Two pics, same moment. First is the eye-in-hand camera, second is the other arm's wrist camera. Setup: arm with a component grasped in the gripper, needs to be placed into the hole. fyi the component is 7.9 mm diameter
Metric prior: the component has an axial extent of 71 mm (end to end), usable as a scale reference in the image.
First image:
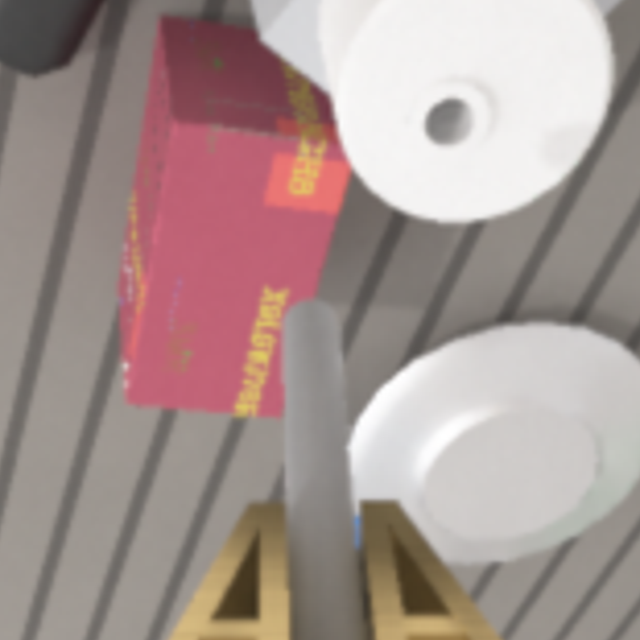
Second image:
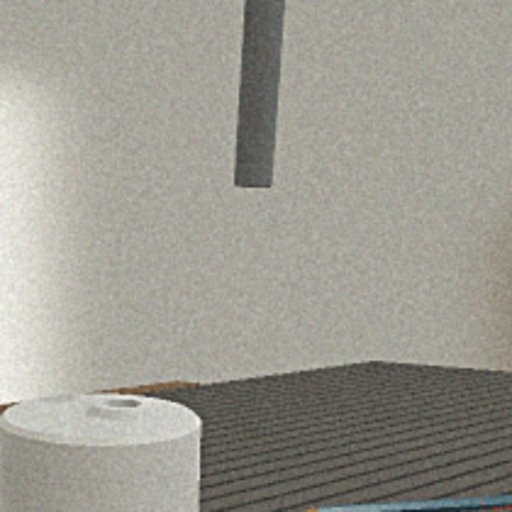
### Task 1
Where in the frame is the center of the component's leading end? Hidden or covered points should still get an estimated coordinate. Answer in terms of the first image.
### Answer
(310, 323)
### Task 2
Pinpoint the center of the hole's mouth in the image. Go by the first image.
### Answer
(449, 122)
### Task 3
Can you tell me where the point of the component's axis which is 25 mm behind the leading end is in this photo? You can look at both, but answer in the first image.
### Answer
(316, 423)
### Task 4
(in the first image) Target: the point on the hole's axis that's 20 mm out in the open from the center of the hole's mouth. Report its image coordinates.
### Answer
(470, 181)
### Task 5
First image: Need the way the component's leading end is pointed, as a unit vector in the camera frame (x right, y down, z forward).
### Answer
[0.01, -0.65, 0.76]
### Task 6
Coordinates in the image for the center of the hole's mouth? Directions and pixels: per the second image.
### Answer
(122, 403)
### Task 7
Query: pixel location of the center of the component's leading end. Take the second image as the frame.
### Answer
(252, 186)
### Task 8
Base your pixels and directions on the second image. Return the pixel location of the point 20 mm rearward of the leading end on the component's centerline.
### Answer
(259, 84)
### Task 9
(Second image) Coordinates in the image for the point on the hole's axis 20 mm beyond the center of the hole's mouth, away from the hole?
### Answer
(123, 314)
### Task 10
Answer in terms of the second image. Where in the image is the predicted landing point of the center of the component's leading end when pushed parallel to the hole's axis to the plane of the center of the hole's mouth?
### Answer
(244, 413)
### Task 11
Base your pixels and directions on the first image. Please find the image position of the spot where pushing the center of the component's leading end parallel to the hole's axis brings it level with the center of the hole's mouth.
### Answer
(287, 163)
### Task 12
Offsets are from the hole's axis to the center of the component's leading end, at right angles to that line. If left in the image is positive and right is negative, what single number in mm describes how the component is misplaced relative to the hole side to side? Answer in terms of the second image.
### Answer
-26.6 mm
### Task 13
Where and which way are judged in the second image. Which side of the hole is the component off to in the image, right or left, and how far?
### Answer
Right, 26.6 mm
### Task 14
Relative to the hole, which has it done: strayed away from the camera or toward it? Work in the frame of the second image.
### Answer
toward
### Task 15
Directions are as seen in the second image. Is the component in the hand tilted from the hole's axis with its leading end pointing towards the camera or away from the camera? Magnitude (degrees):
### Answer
4° away
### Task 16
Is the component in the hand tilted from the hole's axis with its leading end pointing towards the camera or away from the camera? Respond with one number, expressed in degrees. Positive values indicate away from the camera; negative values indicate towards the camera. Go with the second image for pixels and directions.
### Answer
+4
